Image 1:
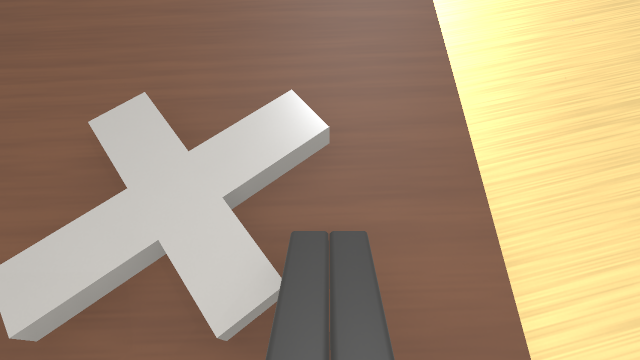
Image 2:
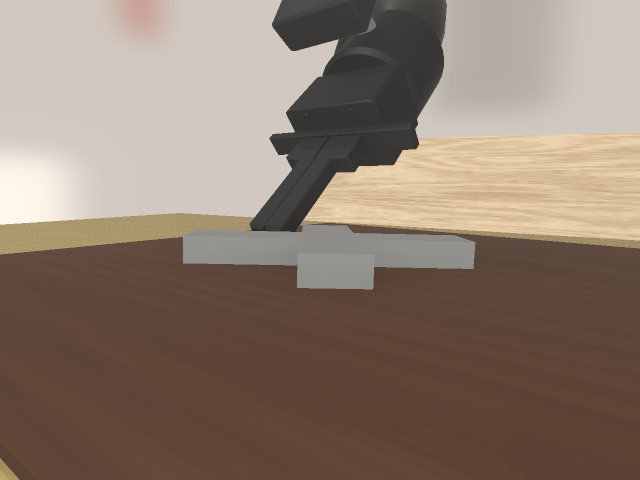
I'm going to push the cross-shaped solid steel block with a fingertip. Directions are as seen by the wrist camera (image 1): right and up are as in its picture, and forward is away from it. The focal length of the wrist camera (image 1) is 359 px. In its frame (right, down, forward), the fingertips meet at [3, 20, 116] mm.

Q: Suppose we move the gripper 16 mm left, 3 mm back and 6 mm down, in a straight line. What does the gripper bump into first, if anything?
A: The cross-shaped solid steel block
